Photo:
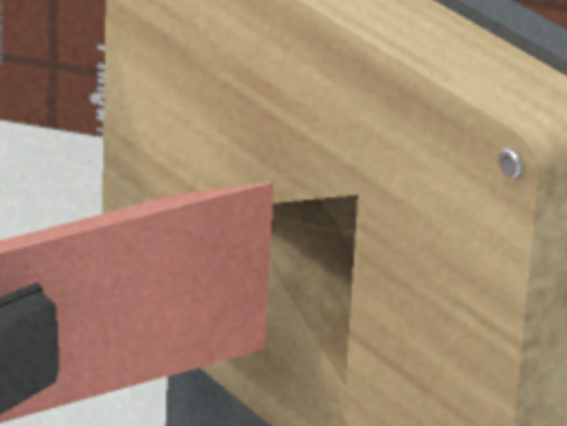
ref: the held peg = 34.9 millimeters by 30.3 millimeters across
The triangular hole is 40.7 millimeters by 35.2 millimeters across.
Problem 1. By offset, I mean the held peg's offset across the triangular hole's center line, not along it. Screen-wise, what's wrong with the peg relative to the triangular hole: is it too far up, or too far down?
It's too far up on the screen.
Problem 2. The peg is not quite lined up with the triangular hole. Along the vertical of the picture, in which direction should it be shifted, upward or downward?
Downward
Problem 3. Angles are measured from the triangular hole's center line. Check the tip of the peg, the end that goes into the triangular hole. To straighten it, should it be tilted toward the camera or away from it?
Away from it
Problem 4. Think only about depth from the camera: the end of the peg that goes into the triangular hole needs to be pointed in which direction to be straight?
Away from the camera
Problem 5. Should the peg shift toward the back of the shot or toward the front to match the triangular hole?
Toward the front
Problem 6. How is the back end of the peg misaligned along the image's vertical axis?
Tilted up
